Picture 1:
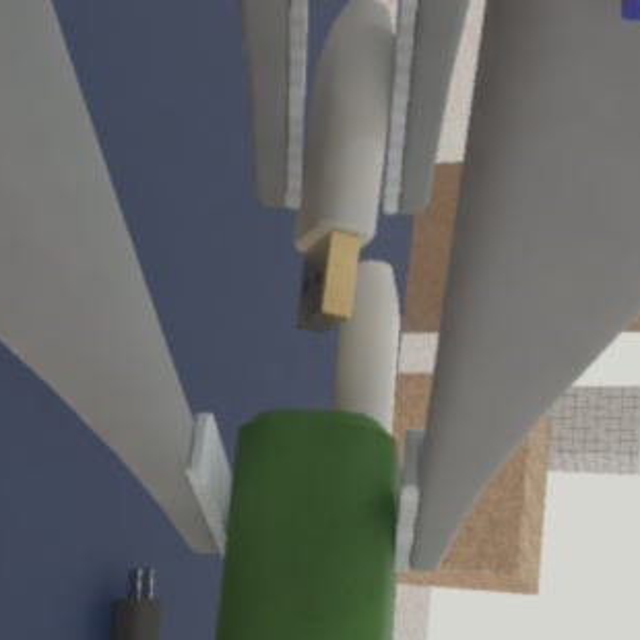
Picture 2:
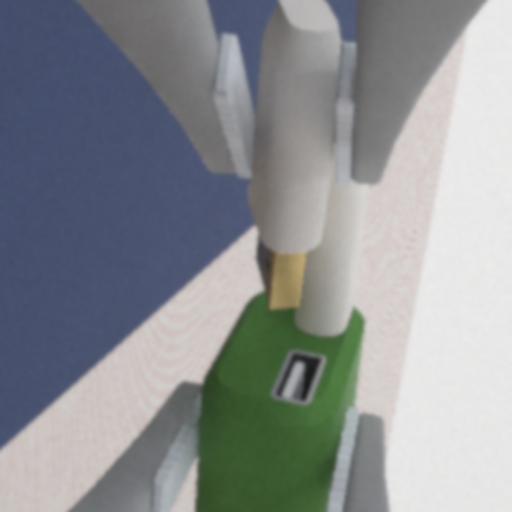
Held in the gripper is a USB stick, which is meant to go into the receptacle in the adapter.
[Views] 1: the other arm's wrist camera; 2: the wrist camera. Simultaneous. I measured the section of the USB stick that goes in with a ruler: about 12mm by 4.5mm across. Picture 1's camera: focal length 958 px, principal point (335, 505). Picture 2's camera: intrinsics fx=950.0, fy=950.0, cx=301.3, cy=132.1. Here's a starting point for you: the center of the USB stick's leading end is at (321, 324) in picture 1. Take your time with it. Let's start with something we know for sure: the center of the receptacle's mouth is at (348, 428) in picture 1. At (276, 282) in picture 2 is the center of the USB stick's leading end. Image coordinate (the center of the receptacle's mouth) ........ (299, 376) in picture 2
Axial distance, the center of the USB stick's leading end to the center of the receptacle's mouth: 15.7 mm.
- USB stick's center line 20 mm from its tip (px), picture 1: (338, 189)
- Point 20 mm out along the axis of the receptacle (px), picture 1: (358, 297)
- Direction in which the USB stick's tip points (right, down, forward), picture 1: [-0.12, 0.99, -0.04]
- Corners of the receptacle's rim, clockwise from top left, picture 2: (293, 352), (322, 358), (305, 402), (274, 395)
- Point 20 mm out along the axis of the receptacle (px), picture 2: (310, 264)
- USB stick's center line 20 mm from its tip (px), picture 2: (288, 174)
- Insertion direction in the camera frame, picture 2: [-0.08, 0.93, 0.35]
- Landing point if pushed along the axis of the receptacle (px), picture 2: (268, 369)
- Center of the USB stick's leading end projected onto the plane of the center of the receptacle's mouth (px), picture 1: (312, 427)

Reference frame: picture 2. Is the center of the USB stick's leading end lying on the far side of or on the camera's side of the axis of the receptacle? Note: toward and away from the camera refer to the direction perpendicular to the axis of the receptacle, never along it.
Far side

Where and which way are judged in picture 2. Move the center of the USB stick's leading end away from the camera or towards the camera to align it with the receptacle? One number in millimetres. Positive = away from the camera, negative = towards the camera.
-1.1

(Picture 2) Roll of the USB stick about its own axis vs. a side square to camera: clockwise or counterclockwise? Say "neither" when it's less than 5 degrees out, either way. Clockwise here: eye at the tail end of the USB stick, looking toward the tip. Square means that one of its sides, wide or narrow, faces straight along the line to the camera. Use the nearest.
Counterclockwise

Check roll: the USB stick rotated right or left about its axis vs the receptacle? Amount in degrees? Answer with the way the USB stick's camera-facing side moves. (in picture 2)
Right, 27 degrees

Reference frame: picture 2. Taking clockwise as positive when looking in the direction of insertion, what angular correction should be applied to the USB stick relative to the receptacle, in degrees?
27°

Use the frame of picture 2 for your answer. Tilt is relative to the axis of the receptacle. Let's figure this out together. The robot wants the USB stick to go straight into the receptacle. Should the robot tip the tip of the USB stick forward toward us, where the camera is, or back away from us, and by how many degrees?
Forward toward us, 11 degrees.

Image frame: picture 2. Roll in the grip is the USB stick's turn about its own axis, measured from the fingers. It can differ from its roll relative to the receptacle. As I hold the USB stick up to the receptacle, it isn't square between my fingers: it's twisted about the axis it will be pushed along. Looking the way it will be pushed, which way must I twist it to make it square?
Clockwise

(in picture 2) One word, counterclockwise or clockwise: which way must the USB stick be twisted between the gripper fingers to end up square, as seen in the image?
clockwise

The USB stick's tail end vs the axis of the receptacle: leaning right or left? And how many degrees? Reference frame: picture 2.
Right, 2 degrees

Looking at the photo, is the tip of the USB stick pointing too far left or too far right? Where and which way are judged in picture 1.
It's pointing too far left.

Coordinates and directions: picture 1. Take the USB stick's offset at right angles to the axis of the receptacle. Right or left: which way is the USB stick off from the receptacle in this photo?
It's off to the left.

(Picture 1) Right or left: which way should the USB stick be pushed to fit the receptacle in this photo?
It should be pushed to the right.
